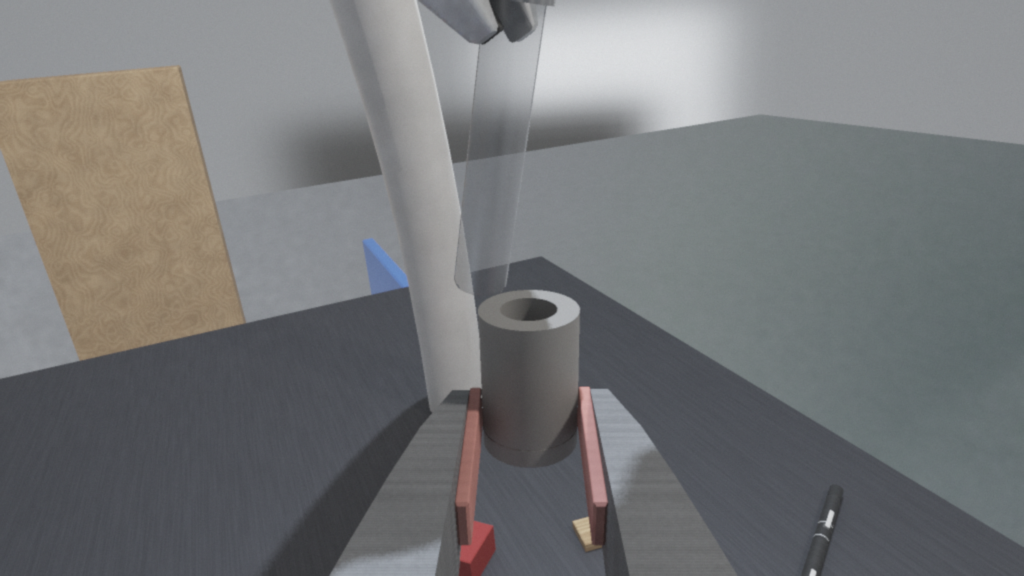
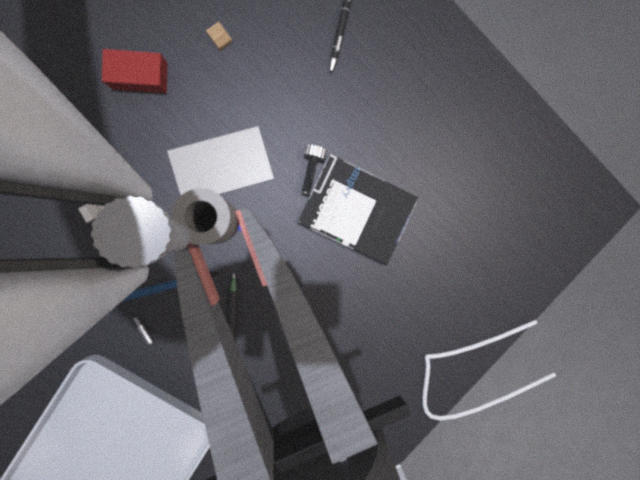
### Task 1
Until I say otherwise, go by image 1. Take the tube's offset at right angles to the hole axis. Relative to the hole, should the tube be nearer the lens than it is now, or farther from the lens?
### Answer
Farther
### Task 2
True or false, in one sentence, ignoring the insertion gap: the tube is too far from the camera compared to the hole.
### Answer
False, it is not too far from the camera.
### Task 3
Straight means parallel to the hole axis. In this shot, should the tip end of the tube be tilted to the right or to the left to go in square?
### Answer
It should be tilted to the right.
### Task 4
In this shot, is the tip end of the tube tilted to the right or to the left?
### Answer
It's tilted to the left.
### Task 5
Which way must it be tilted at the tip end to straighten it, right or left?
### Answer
right
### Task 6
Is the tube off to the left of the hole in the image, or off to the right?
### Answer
It's off to the left.
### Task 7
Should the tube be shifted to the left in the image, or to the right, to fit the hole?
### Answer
It should be shifted to the right.
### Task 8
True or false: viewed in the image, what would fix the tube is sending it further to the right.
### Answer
True
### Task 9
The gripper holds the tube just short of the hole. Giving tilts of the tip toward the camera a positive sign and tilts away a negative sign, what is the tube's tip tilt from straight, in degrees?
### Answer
-3.2°
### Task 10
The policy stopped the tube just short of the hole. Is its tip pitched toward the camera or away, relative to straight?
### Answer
Its tip is pitched away from the camera.
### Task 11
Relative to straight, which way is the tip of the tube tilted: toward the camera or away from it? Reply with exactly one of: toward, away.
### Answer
away
